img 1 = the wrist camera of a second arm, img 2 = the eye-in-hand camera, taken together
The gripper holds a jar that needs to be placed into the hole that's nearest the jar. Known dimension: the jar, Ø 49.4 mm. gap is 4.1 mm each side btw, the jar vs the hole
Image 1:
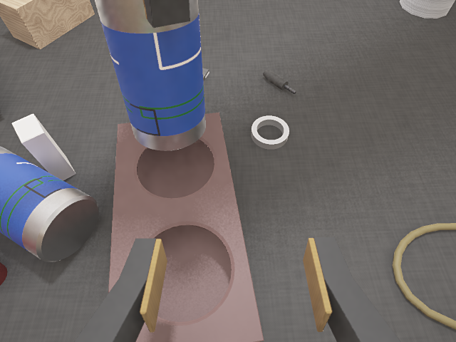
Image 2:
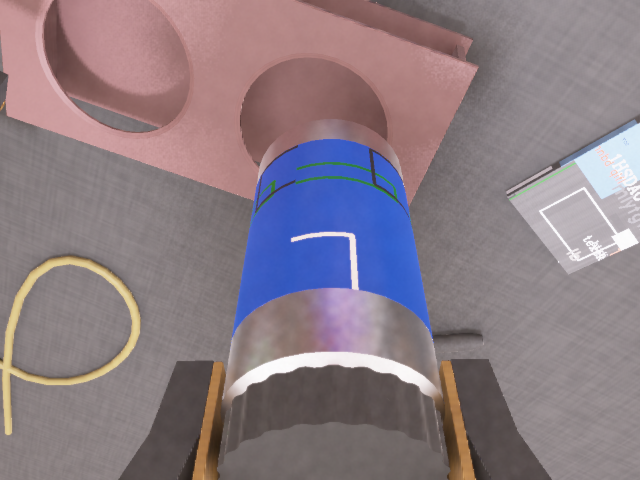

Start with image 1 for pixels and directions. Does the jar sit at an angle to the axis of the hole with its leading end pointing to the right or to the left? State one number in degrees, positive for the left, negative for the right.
3

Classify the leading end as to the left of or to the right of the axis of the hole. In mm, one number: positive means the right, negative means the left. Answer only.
2.4

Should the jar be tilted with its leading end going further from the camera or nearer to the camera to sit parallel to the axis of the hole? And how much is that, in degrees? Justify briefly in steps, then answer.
Leading end at (170, 128)
50 mm back along its center line: (158, 59)
If it were straight, that would be at (156, 68)
The difference has a component of 9.1 px further from the camera
At about 1.13 px/mm, that's 9.1 / 1.13 = 8.1 mm
Its rear end leans asin(8.1 / 50) = 9° that way, so its leading end points nearer to the camera
Answer: 9 degrees further

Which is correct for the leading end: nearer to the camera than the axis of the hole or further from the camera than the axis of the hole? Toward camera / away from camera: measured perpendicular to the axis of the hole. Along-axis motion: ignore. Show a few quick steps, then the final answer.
Image 1: leading end at (170, 128), hole at (175, 163)
Image 2: leading end at (329, 179), hole at (311, 133)
Let g be the gap along the axis, d the offset away from image 1's camera, and s the offset to the right in image 1
s ≈ 2.4 mm
In image 1 it looks 24.2 mm out along the axis: 0.59 g + 0.81 d - 0.01 s = 24.2
In image 2 it looks 11.5 mm across the axis (right is positive): 0.98 d + 0.18 s = 11.5
Solving: g = 25.6 mm, d = 11.3 mm
Answer: Further
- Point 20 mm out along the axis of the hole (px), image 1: (171, 146)
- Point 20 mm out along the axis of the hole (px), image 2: (302, 158)
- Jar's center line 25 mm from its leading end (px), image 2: (330, 225)
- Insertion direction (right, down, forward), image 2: [0.16, -0.60, 0.79]
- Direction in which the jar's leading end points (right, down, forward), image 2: [0.01, -0.66, 0.75]
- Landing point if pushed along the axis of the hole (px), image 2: (339, 145)
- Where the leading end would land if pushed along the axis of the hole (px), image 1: (175, 150)
